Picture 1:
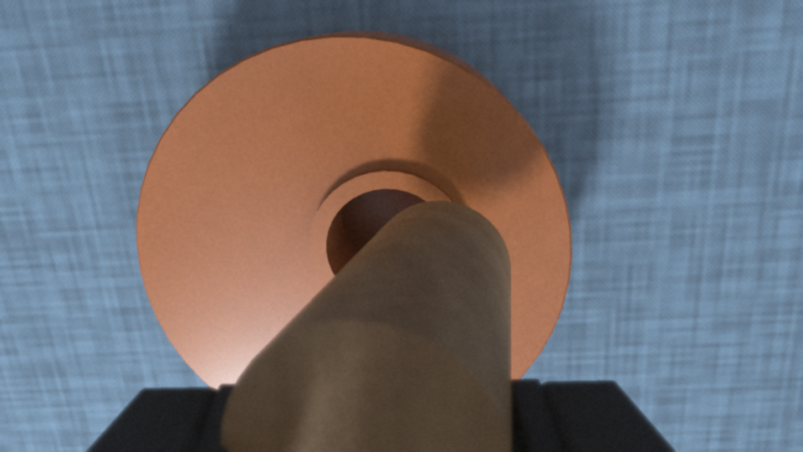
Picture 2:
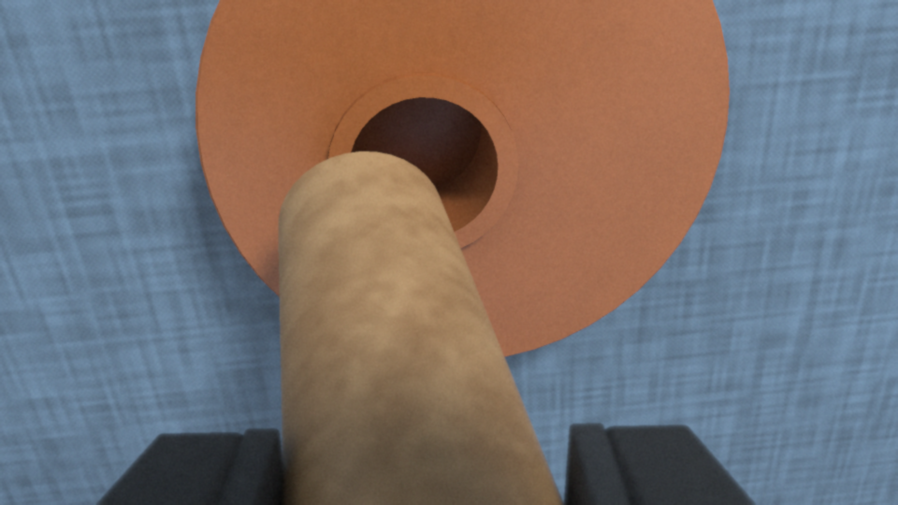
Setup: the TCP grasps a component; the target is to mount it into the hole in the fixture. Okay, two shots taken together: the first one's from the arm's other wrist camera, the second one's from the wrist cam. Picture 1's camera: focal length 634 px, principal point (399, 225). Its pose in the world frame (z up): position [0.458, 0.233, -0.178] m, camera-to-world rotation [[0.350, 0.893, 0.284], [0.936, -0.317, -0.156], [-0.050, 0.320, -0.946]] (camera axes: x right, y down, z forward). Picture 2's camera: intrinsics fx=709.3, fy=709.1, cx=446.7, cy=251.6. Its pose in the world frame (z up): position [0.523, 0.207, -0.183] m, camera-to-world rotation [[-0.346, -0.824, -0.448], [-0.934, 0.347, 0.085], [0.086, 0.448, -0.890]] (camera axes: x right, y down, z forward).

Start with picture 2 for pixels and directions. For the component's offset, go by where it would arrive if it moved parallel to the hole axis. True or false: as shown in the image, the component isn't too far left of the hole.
False
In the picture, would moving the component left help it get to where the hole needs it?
No
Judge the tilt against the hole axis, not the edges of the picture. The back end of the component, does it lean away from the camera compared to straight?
Yes
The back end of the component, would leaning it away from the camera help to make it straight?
No
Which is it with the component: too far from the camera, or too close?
Too far from the camera, 2 mm.
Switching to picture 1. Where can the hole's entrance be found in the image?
(388, 249)
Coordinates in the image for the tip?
(439, 270)
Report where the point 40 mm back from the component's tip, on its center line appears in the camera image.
(385, 402)
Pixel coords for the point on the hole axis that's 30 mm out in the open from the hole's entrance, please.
(371, 340)
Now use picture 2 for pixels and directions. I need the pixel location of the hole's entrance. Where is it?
(424, 171)
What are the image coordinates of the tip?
(362, 226)
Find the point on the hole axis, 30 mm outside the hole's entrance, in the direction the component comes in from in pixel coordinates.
(441, 277)
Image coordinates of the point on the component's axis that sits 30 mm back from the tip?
(400, 409)
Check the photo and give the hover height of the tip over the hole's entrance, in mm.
13 mm
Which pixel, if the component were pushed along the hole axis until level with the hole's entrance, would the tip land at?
(364, 186)
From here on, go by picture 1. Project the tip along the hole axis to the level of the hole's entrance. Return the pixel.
(438, 238)
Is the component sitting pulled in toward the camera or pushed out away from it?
Pulled in toward the camera, 3 mm.
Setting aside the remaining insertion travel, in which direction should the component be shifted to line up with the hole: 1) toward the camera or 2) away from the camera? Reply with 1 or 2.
2
